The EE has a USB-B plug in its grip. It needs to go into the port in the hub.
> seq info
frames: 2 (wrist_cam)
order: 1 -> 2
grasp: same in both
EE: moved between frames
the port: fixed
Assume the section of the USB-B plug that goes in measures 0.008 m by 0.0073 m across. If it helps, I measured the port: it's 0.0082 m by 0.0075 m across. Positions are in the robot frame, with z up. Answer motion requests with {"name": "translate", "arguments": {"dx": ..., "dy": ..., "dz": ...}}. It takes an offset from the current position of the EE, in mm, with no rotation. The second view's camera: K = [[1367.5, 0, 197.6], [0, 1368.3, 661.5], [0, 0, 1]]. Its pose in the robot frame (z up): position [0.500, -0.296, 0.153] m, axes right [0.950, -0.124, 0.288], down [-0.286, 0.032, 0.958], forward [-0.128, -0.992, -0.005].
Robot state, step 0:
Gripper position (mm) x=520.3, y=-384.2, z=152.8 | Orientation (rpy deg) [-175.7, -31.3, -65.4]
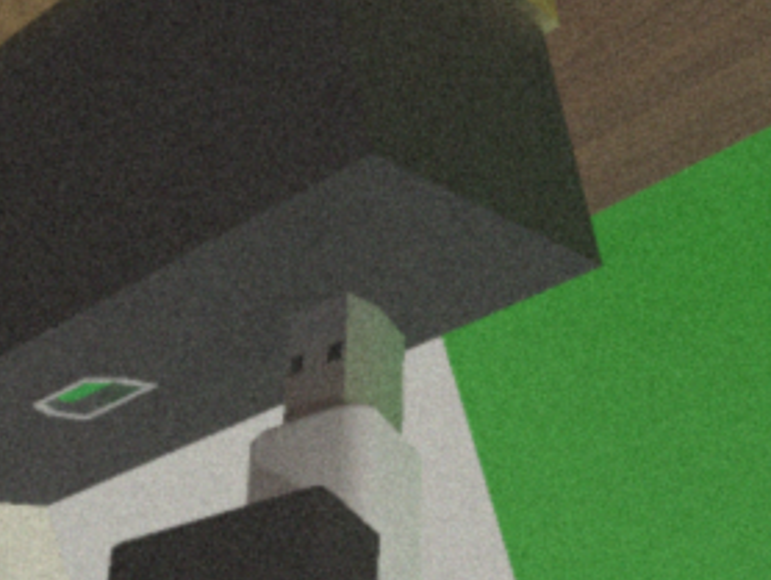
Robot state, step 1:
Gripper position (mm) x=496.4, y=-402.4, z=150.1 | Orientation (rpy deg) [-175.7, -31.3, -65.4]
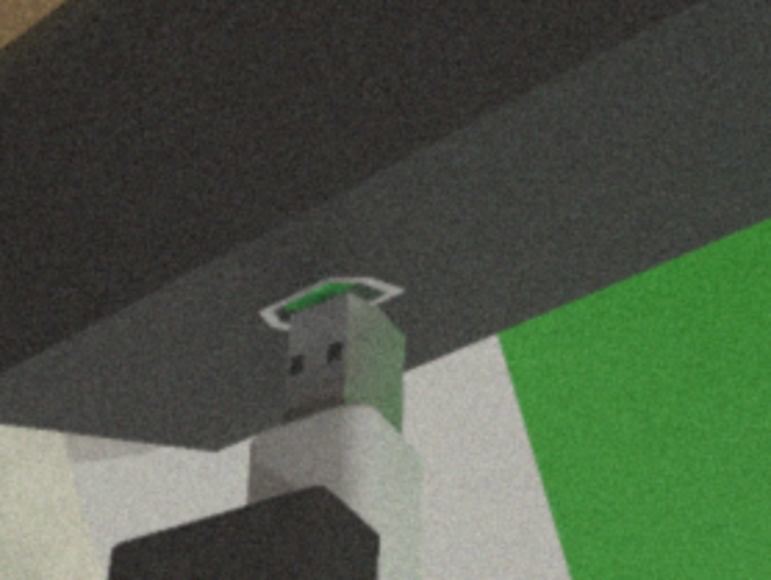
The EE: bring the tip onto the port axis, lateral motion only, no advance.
{"name": "translate", "arguments": {"dx": -0.9, "dy": 1.4, "dz": -0.2}}
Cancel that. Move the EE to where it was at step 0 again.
{"name": "translate", "arguments": {"dx": 23.9, "dy": 18.2, "dz": 2.7}}
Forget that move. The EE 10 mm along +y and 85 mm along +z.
{"name": "translate", "arguments": {"dx": 0.0, "dy": 10.0, "dz": 85.0}}
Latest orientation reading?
[-175.7, -31.3, -65.4]
